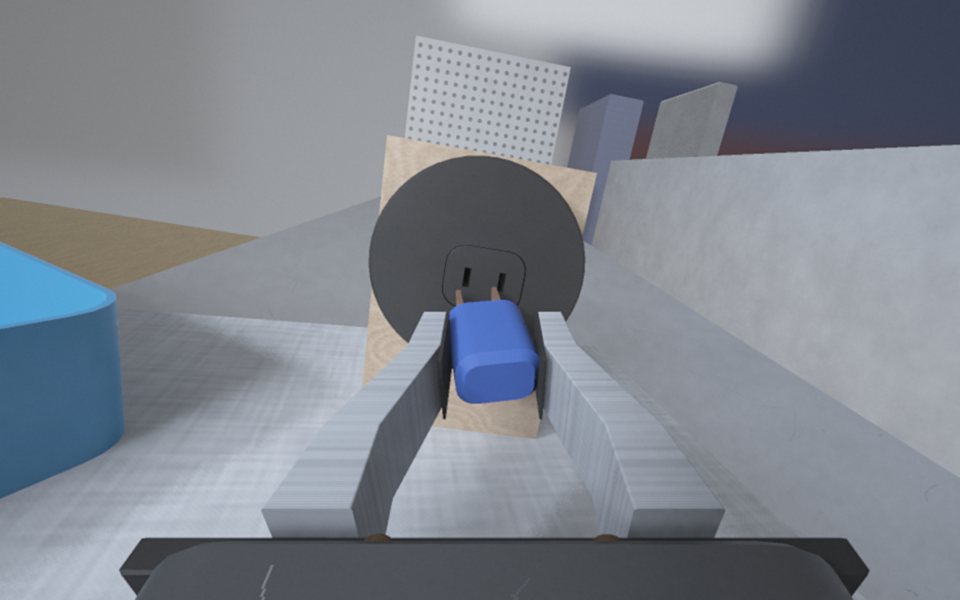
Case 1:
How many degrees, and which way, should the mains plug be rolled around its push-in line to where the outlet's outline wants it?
10.8° clockwise.

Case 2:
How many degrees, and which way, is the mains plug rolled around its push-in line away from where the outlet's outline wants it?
10.8° counterclockwise.

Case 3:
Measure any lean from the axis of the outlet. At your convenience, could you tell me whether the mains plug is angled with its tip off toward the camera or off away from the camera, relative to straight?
Toward

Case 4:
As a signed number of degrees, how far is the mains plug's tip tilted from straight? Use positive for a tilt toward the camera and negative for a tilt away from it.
+14.3°

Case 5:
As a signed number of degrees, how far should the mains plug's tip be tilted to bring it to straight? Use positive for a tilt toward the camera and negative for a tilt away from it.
-14.3°

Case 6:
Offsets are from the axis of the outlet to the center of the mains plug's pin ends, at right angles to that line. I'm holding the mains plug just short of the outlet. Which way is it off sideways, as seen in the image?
Left.

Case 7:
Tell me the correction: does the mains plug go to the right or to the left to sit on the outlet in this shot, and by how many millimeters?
To the right, 3.4 millimeters

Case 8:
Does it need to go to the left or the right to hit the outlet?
right

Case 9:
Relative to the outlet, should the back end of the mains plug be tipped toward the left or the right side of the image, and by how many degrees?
Toward the left side, 5.7 degrees

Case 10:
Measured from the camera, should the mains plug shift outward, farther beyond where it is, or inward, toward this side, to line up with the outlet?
Inward
